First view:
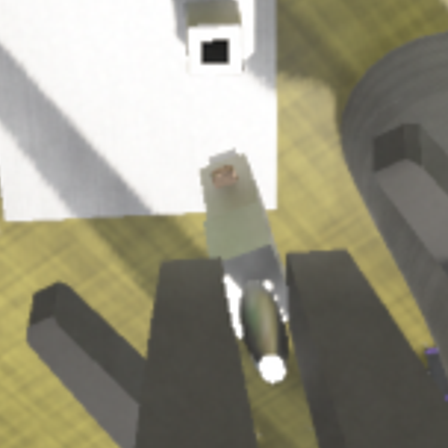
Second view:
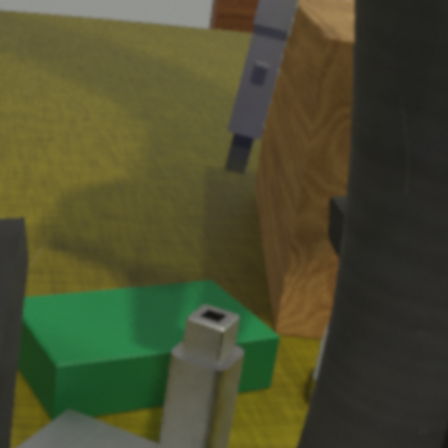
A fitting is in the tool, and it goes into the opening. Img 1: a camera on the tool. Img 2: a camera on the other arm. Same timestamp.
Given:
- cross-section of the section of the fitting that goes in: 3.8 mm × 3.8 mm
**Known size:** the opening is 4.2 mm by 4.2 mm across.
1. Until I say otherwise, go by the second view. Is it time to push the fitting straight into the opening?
Not yet. Tilt the fitting's back end 6° to the left and 12° nearer to the camera, pivoting on its tip. Twist it 17° clockwise, as seen from its back end. Then push it straight in.

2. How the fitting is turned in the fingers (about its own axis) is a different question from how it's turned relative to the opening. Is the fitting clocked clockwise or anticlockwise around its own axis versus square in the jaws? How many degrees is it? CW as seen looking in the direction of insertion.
Can't tell exactly from this view: probably between 3° anticlockwise and 33° anticlockwise. A closer look or another angle would help.
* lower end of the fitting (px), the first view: [226, 165]
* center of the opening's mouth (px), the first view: [215, 51]
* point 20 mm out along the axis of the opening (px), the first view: [222, 124]
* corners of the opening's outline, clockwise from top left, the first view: [200, 39], [229, 38], [230, 64], [201, 65]
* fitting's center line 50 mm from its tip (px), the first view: [264, 335]
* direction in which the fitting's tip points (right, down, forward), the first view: [-0.11, -0.39, 0.91]
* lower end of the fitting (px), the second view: [234, 171]
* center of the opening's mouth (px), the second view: [213, 315]
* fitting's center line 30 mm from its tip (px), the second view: [276, 14]
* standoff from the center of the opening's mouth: 29.5 mm
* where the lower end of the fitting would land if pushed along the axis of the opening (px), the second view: [213, 316]
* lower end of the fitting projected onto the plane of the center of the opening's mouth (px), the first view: [215, 52]
